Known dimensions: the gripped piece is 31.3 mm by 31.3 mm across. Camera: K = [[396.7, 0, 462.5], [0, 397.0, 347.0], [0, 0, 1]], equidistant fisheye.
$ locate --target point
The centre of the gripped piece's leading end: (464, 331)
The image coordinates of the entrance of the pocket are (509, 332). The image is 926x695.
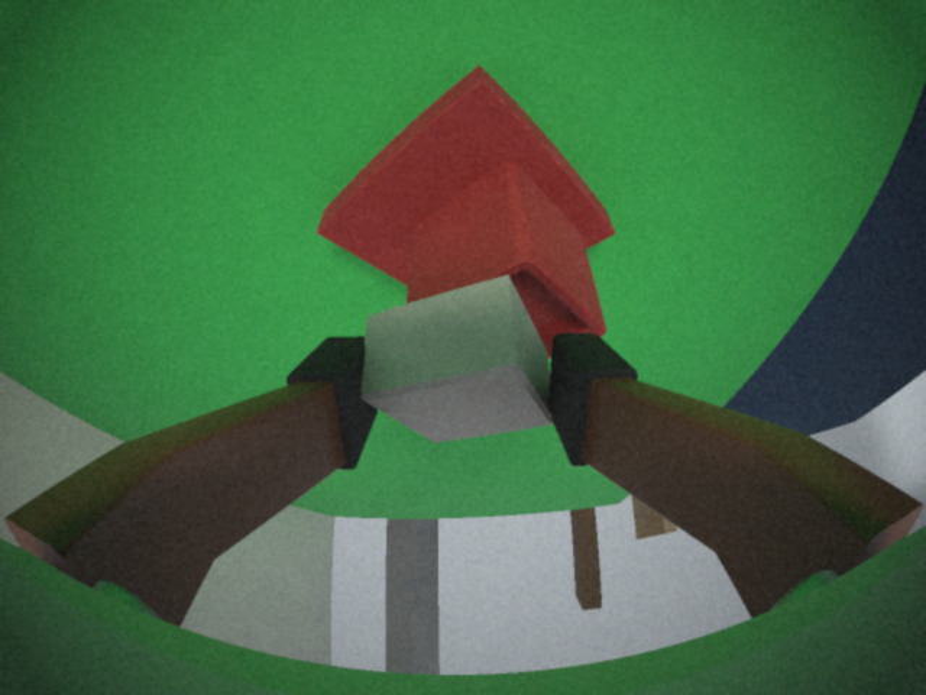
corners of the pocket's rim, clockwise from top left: (423, 331), (522, 276), (590, 333), (499, 371)
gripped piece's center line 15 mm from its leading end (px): (465, 391)
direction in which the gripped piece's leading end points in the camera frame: [-0.01, -0.86, 0.51]
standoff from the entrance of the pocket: 8 mm
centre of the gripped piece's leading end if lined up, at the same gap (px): (511, 359)
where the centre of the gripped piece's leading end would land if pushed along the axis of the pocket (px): (463, 301)
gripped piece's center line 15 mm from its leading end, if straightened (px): (465, 391)
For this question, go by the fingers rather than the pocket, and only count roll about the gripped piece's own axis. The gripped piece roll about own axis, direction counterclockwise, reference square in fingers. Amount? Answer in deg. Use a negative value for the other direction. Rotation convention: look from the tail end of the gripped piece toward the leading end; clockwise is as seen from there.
23.2
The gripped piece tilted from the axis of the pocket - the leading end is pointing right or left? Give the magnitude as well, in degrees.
0.0 degrees
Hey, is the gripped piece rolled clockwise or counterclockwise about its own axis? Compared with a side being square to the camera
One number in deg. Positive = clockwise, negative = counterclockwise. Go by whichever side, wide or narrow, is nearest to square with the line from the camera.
-22.8
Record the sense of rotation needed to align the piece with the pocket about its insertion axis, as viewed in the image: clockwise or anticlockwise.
anticlockwise
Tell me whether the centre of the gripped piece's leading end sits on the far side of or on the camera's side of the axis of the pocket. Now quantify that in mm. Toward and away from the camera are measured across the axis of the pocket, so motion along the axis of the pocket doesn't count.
15 mm to the camera's side
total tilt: 0.0 degrees
